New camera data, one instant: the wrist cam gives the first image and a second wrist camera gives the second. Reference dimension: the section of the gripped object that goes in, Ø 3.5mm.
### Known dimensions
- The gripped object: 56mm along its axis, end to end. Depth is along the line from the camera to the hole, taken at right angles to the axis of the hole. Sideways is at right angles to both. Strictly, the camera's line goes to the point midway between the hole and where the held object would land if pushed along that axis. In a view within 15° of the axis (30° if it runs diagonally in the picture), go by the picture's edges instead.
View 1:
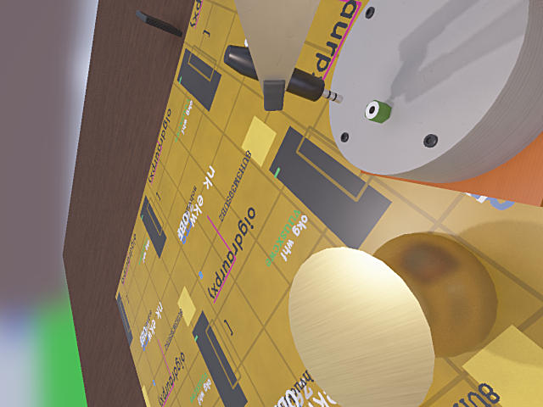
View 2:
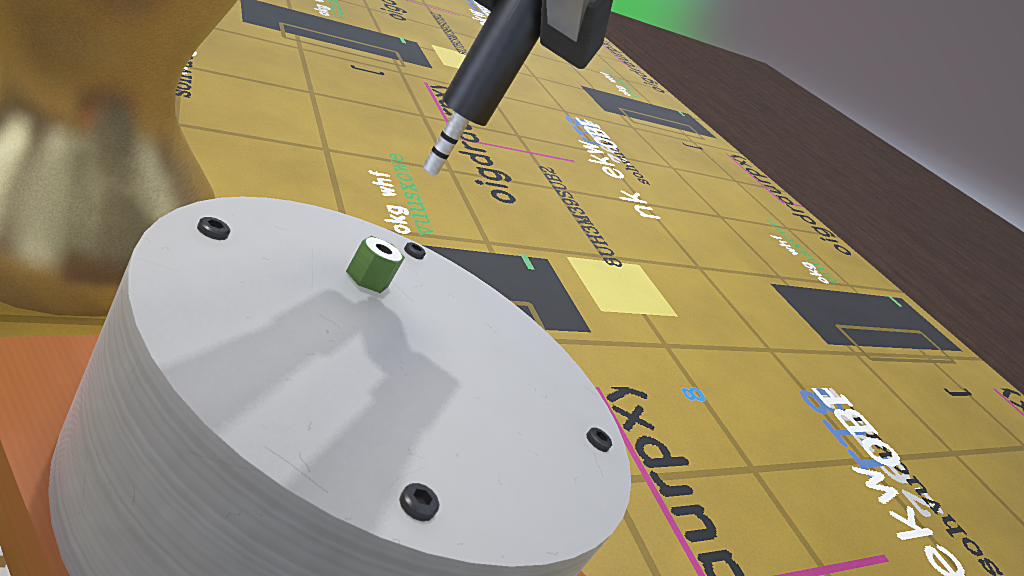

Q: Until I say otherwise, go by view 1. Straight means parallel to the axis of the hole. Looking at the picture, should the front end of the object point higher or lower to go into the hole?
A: higher

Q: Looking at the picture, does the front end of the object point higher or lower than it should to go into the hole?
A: lower

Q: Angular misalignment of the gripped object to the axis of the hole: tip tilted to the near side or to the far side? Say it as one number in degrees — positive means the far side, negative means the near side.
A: 2

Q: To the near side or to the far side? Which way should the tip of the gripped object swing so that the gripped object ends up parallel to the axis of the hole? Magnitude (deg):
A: Near side, 2°
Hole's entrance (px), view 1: [372, 110]
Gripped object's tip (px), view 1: [341, 99]
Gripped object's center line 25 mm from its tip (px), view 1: [296, 81]
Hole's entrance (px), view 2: [384, 249]
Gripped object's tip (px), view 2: [429, 171]
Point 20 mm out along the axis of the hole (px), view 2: [429, 167]
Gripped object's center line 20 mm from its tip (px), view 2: [480, 83]
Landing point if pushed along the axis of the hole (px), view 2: [385, 250]
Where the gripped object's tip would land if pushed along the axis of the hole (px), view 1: [372, 109]
